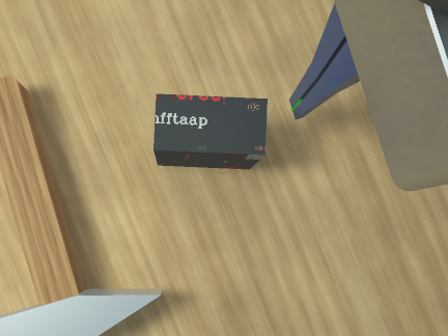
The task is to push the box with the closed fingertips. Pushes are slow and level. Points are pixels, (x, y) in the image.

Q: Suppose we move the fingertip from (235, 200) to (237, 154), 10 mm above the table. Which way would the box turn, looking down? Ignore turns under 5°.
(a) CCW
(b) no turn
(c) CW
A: a
